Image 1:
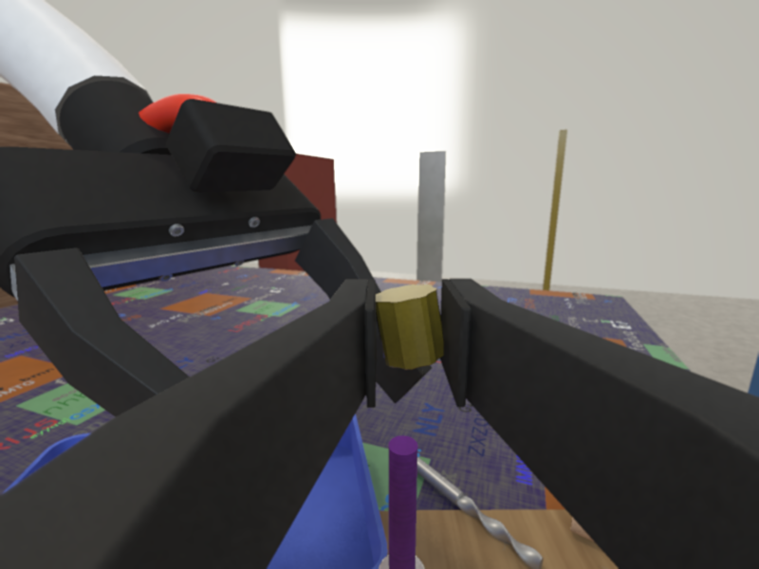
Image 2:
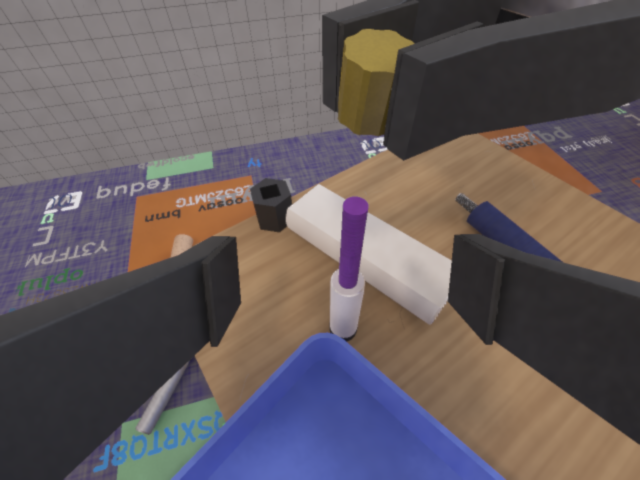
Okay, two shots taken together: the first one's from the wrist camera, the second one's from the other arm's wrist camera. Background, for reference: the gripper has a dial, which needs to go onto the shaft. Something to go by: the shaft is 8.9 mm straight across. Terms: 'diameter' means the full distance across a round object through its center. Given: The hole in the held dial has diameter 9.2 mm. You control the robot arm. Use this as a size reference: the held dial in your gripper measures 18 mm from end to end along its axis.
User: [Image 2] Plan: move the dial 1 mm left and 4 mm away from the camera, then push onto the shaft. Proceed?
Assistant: Not yet. That move goes the wrong way. Swing the dial's top 4 deg left and 9 deg away from the camera, pivoting on its bottom. Move the dial 1 mm left and 4 mm towards the camera. Then slide it straight on.
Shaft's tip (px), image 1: (403, 445)
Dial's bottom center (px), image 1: (414, 355)
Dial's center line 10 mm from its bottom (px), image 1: (408, 321)
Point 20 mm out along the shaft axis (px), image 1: (403, 385)
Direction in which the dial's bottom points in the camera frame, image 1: [0.17, 0.96, 0.20]
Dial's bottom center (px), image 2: (367, 115)
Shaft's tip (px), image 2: (355, 205)
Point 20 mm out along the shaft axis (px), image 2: (360, 157)
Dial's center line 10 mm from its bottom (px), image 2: (374, 81)
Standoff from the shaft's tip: 31 mm
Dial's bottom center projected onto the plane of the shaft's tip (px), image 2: (358, 196)
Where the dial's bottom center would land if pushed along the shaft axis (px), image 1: (412, 452)
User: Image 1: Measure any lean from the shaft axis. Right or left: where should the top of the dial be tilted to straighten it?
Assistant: right
